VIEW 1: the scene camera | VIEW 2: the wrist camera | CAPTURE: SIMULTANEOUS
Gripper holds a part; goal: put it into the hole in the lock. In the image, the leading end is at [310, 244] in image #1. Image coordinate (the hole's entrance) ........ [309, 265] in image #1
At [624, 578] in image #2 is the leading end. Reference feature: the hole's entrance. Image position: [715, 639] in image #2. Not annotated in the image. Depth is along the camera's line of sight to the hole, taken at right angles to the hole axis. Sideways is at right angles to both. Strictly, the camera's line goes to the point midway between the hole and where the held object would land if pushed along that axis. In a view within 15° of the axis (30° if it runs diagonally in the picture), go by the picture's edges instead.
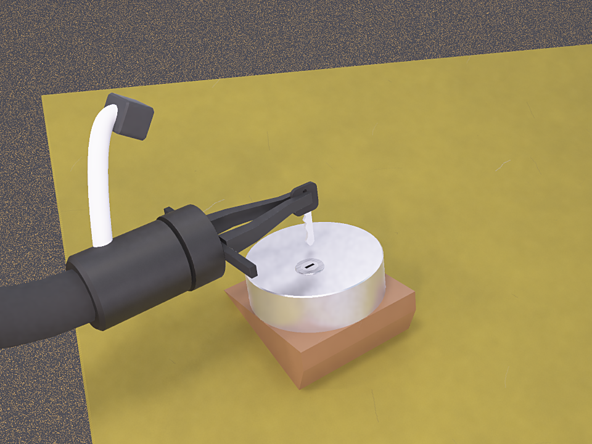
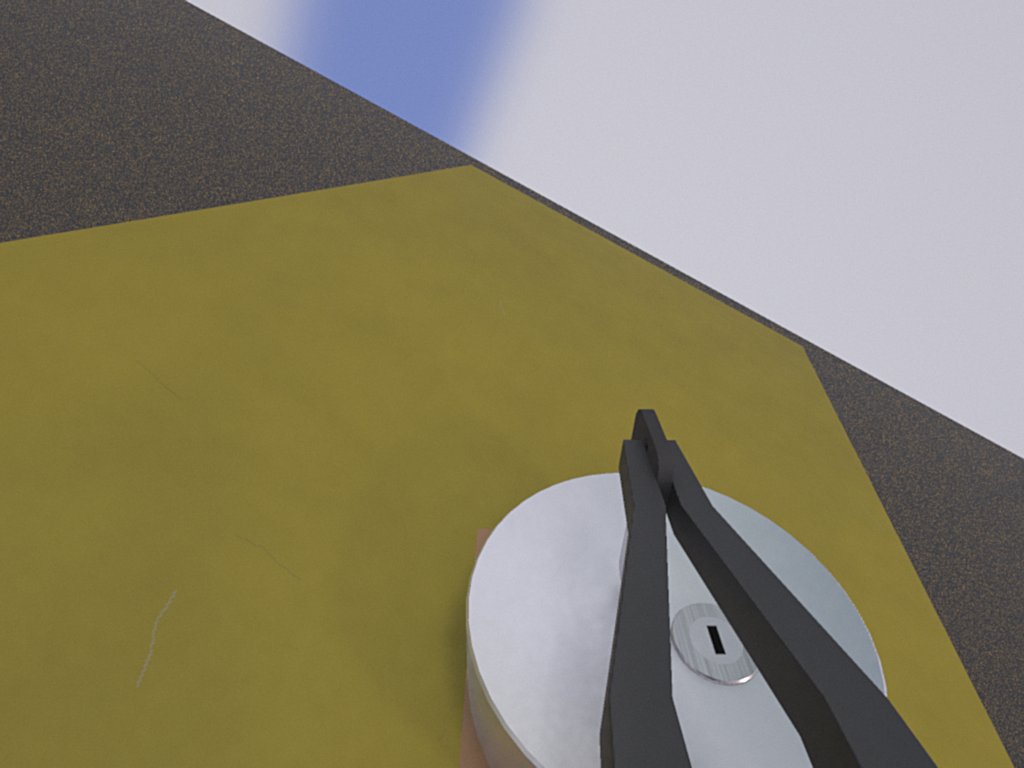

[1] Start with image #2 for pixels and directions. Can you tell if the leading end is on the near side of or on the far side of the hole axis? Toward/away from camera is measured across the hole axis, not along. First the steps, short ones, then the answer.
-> Image #2: leading end at [624, 578], hole at [715, 639]
Image #1: leading end at [310, 244], hole at [309, 265]
Let g be the gap along the axis, d the offset away from image #2's camera, and s the offset to the right in image #2
s ≈ -28.4 mm
In image #2 it looks 3.1 mm out along the axis: 0.61 g + 0.79 d + 0.1 s = 3.1
In image #1 it looks 17.7 mm out along the axis: 0.84 g + 0.06 d - 0.53 s = 17.7
Solving: g = 2.8 mm, d = 5.4 mm
So: Far side
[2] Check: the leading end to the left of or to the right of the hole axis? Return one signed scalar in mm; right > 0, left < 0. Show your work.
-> Leading end at [624, 578], hole at [715, 639]
Gap along the axis ≈ 2.7 mm
Pushed straight in, it lands at [622, 584]
Its miss has a component of 105.3 px left
Scale that way ≈ 3.71 px/mm
Offset = 105.3 / 3.71 = 28.4 mm
So: -28.4
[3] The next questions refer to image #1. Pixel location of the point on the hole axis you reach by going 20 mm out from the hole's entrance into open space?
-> [307, 245]
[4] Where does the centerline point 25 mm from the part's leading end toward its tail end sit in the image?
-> [307, 219]
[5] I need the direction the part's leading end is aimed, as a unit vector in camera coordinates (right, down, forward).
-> [0.11, 0.87, 0.48]
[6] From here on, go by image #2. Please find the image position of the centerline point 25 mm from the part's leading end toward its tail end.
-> [636, 520]
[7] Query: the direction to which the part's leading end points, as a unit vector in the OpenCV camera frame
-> [-0.02, 0.84, 0.54]
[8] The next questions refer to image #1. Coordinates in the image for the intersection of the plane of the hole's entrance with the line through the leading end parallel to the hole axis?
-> [310, 247]
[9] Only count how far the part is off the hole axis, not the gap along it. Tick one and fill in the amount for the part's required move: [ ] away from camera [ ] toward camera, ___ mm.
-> Toward camera, 28.8 mm
